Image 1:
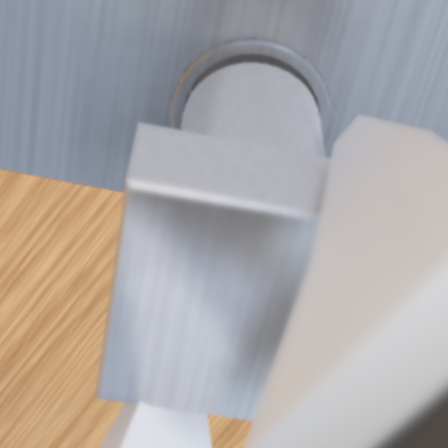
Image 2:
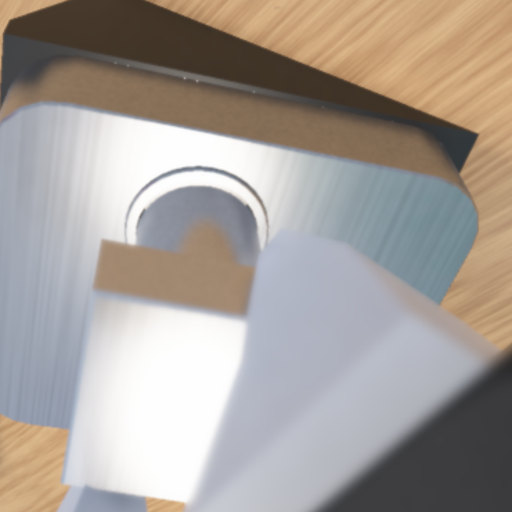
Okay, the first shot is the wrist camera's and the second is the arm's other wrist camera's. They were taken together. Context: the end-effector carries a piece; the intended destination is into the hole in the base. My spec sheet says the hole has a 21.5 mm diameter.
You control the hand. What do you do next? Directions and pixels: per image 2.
Tilt the piece's rear end 5° farther from the camera, pivoting on its tip. Then guide it straight in.
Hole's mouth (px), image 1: (251, 120)
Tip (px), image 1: (251, 126)
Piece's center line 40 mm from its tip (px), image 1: (251, 296)
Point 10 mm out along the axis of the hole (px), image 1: (250, 148)
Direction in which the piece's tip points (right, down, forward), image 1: [-0.01, -0.61, 0.79]
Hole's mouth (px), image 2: (196, 235)
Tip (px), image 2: (197, 241)
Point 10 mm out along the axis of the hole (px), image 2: (198, 269)
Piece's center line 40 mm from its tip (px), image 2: (200, 393)
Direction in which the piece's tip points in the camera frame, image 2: [-0.01, -0.61, 0.79]
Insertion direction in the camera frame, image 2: [-0.02, -0.67, 0.74]
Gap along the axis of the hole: 2.0 mm
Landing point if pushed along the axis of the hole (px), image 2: (196, 234)
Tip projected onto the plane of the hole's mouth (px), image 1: (251, 121)
